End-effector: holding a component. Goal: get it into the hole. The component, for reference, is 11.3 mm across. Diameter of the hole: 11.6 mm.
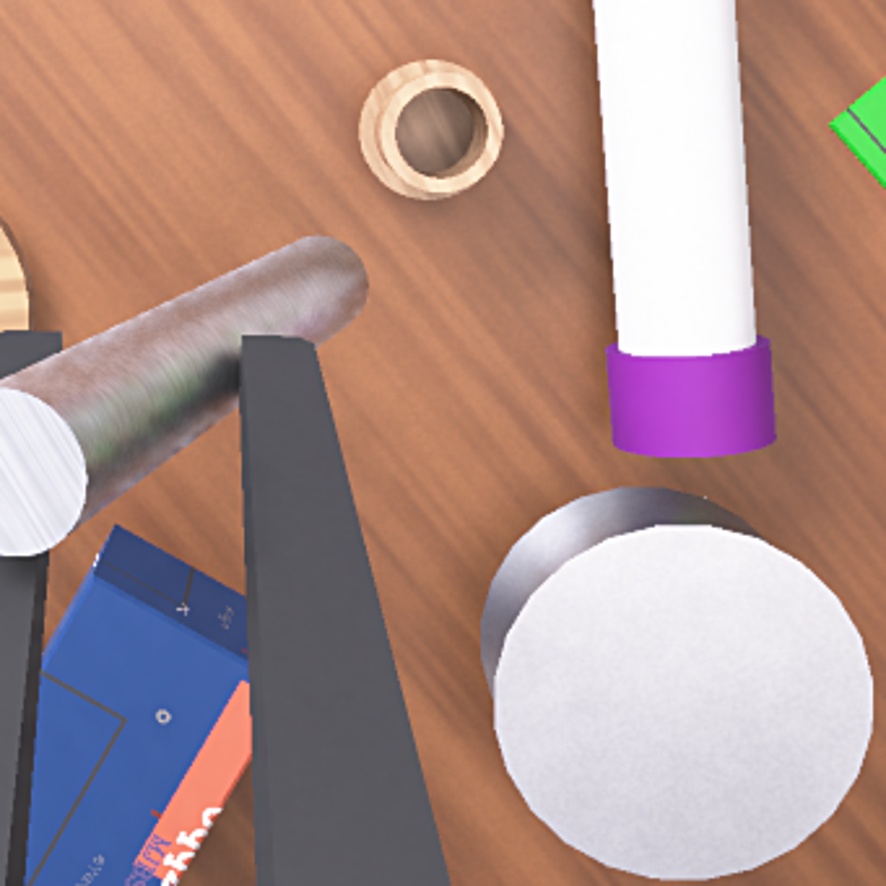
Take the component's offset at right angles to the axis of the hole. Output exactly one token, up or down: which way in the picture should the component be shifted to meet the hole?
up
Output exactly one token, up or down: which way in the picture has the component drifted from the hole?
down
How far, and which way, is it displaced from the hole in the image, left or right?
15 mm left
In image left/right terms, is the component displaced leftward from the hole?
Yes
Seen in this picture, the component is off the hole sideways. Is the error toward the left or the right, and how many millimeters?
Toward the left, 15 mm
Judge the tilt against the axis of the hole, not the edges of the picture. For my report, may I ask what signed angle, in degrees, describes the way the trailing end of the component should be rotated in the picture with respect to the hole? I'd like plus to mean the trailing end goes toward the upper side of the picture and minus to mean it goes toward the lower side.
+2°
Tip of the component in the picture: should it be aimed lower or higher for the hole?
lower
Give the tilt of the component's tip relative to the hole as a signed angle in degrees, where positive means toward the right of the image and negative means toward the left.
+14°
